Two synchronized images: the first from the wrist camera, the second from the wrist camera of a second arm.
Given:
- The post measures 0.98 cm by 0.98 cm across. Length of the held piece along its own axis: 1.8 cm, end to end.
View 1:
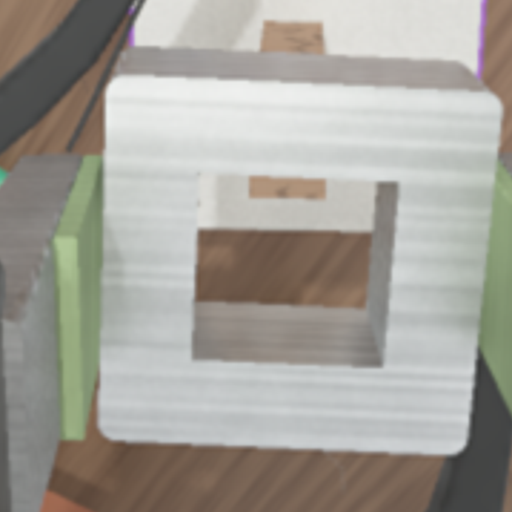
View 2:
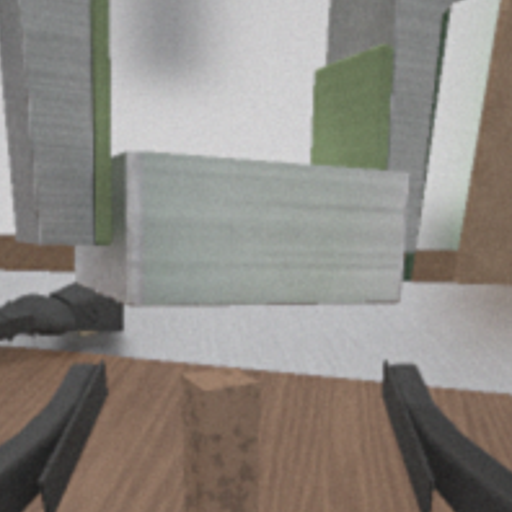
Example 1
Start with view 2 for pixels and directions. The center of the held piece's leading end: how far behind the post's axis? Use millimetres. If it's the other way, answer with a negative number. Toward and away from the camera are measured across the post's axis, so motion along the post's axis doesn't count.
-2.1
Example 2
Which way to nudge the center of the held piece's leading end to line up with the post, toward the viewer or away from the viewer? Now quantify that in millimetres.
2.1 mm away
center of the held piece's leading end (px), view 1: (285, 222)
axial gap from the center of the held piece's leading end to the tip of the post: 14.9 mm
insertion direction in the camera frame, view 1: [0.07, -0.36, 0.93]
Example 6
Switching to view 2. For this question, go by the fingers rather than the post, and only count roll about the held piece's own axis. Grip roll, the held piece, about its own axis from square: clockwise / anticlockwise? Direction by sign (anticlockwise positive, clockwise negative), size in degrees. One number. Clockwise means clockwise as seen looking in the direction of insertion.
-3
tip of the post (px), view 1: (287, 162)
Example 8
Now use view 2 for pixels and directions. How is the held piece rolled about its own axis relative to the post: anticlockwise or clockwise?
clockwise
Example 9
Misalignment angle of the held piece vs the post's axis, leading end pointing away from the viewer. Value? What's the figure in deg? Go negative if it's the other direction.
-5
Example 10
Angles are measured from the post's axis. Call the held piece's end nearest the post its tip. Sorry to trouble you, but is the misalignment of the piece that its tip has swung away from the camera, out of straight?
No
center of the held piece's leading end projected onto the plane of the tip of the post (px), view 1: (287, 179)
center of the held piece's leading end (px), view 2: (225, 292)
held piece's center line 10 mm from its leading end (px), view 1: (289, 248)
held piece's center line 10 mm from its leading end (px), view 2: (226, 227)
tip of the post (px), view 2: (219, 378)
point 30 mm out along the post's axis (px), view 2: (218, 192)
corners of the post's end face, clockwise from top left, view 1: (248, 124), (327, 125), (325, 199), (248, 198)
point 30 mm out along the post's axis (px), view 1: (283, 254)
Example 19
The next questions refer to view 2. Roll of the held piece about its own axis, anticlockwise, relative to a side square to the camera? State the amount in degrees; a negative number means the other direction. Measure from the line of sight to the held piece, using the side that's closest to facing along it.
+21
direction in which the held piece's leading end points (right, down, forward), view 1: [0.00, -0.28, 0.96]
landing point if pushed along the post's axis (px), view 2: (225, 382)
